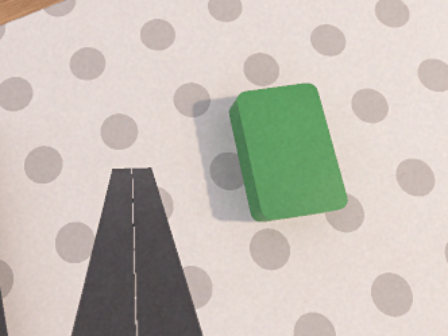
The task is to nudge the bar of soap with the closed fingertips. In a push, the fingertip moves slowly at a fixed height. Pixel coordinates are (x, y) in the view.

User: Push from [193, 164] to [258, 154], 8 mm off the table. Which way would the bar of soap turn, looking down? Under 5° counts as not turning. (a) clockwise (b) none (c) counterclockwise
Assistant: b
